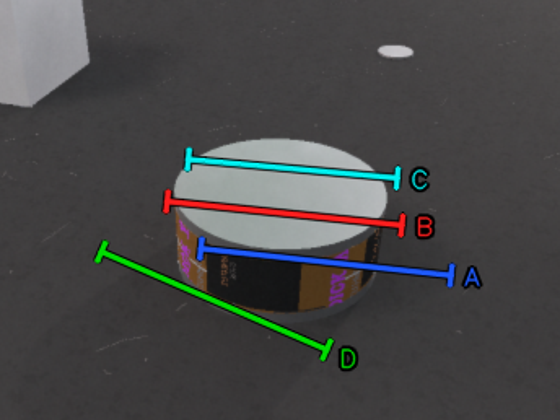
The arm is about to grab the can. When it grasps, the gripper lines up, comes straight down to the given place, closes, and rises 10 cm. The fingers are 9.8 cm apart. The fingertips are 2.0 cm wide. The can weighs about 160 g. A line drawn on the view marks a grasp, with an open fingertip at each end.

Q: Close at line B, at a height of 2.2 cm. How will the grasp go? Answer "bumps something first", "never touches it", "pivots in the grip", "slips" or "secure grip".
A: secure grip
